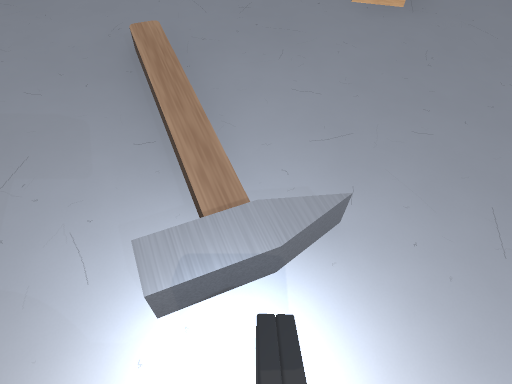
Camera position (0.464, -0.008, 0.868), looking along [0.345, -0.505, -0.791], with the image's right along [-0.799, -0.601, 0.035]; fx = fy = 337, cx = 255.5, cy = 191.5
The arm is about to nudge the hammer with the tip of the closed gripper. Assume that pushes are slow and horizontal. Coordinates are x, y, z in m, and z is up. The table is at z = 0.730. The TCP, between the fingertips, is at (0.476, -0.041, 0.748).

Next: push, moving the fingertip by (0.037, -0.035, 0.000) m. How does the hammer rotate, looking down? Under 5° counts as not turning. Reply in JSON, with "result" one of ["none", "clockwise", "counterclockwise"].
{"result": "counterclockwise"}

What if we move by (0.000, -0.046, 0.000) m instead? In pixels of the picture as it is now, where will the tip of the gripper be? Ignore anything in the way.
(339, 236)
